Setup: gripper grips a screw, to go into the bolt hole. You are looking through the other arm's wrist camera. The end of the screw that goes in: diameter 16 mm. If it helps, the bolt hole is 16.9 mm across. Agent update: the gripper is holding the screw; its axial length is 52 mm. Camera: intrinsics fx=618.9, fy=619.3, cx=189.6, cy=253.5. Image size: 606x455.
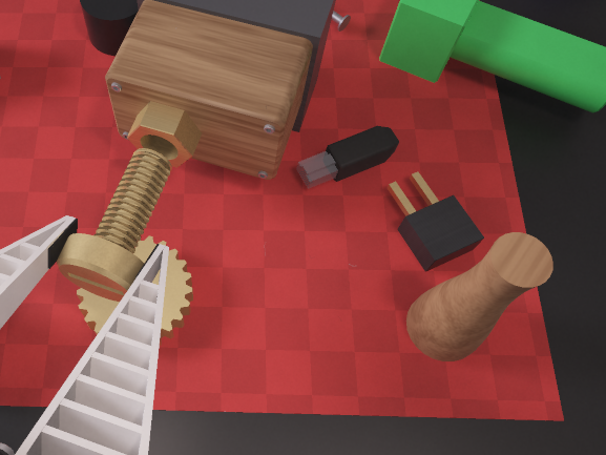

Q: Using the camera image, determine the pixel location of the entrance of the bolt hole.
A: (159, 147)
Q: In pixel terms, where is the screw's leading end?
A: (153, 160)
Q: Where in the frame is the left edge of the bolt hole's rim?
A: (140, 138)
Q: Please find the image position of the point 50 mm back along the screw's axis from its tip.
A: (98, 278)
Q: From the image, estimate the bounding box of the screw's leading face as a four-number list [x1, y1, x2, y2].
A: [135, 148, 171, 171]
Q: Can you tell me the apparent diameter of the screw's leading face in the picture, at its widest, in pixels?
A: 39 px
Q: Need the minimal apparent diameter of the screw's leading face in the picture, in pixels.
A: 18 px
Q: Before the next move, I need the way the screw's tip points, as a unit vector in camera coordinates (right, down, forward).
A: [0.36, -0.86, 0.36]
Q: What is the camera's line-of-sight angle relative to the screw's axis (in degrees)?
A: 62.4°
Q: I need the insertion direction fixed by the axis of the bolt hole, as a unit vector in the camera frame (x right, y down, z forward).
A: [0.34, -0.87, 0.36]
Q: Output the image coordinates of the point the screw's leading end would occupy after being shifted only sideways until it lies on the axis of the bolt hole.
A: (143, 183)
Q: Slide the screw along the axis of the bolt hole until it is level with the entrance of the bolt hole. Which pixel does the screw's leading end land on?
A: (170, 121)
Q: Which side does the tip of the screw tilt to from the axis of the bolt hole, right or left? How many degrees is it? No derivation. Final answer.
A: right, 1.2°
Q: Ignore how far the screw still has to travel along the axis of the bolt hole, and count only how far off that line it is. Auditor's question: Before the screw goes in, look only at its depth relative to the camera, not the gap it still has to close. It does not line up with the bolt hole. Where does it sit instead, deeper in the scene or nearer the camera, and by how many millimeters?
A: Nearer the camera, 22 mm
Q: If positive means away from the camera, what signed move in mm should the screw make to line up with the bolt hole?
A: +22 mm
